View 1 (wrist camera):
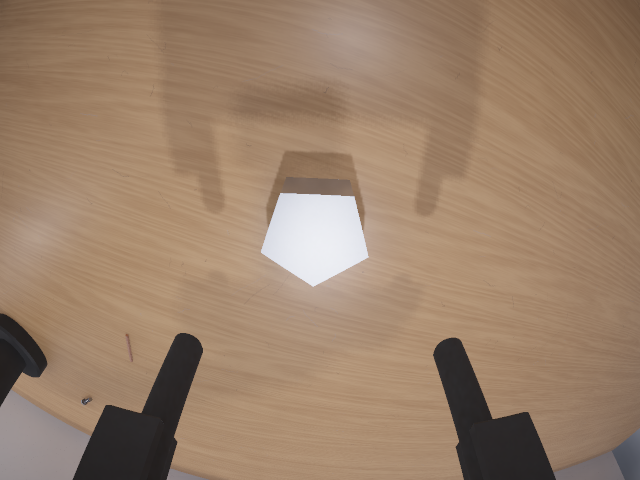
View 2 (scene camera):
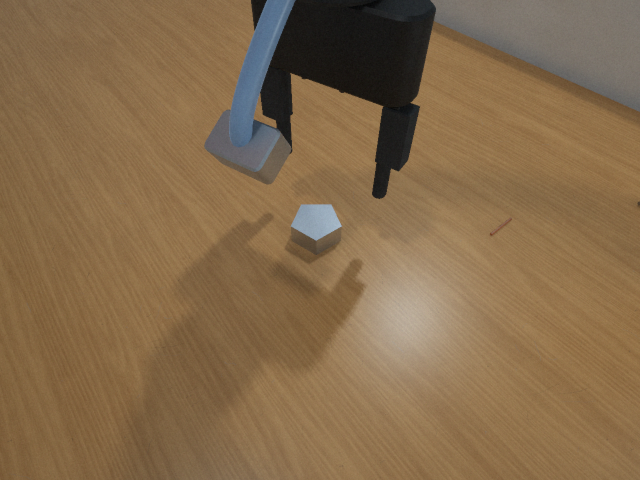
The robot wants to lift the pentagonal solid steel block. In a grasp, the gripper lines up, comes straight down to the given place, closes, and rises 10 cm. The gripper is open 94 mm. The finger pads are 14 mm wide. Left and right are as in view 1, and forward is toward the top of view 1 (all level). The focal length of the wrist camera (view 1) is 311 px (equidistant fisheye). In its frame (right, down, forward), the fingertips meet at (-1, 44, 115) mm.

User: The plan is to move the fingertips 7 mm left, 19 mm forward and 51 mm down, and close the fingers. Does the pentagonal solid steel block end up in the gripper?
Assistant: Yes

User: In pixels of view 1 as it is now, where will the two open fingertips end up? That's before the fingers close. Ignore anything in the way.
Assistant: (212, 244) and (400, 248)

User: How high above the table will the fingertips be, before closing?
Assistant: 15 mm
